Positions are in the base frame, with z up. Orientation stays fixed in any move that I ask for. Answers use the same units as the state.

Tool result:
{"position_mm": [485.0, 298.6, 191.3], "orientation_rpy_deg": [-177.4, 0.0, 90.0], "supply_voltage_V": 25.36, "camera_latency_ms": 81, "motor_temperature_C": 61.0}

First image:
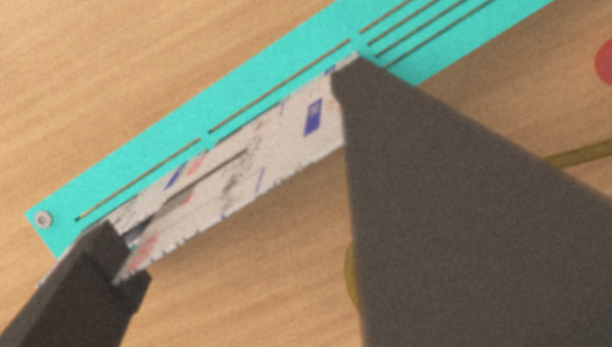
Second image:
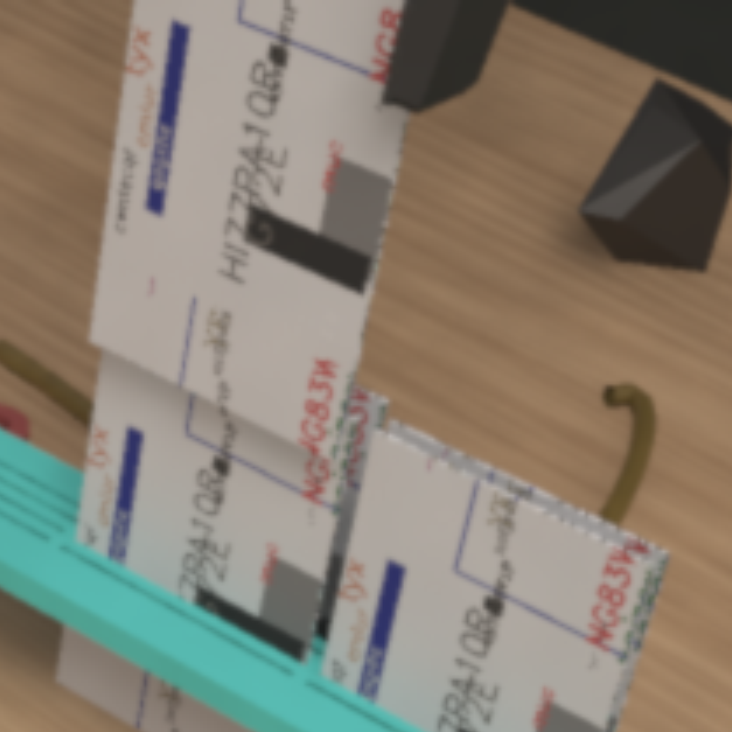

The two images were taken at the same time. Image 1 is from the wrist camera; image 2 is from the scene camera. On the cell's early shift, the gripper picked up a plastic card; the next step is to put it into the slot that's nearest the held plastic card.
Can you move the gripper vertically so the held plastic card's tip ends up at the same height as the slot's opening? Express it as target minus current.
[0.0, 0.0, -44.9]

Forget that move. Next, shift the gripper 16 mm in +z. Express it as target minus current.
[0.0, 0.0, 16.0]

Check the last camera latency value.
81 ms
